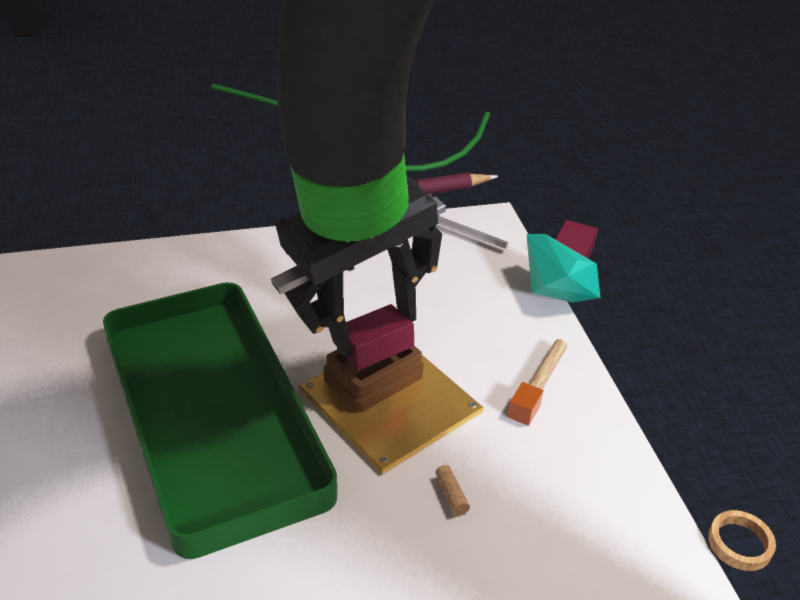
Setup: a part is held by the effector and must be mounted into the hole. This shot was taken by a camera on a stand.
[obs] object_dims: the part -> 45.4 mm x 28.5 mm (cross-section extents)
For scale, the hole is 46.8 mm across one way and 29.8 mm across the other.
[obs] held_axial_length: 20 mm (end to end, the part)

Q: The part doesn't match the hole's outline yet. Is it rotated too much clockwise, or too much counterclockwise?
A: It's rotated too much clockwise.
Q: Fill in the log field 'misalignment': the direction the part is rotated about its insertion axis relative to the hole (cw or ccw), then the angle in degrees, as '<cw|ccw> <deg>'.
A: cw 7
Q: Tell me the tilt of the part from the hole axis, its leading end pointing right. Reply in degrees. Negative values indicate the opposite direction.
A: 4
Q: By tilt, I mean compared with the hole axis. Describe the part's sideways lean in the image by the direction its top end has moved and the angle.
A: Left, 4°
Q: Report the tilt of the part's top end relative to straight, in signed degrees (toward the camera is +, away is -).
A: -5°
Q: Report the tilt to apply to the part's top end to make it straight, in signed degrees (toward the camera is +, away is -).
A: +5°
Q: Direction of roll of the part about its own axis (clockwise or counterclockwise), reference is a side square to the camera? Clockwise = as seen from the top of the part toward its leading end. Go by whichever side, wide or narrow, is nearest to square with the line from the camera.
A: counterclockwise
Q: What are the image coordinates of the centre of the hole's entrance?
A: [374, 353]
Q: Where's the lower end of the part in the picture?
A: [375, 348]
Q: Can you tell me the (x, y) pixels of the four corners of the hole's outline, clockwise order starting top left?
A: [334, 356], [387, 328], [413, 351], [360, 380]
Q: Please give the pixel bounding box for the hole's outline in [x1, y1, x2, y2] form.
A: [334, 328, 413, 380]
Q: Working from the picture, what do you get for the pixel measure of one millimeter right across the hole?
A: 1.4
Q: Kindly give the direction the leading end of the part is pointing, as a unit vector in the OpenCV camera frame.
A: [0.04, 0.81, 0.58]
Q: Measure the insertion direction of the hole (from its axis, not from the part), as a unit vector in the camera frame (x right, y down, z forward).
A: [-0.04, 0.76, 0.65]
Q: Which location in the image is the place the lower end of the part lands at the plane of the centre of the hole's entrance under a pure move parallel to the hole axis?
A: [375, 354]
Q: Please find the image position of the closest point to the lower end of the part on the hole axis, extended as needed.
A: [374, 347]
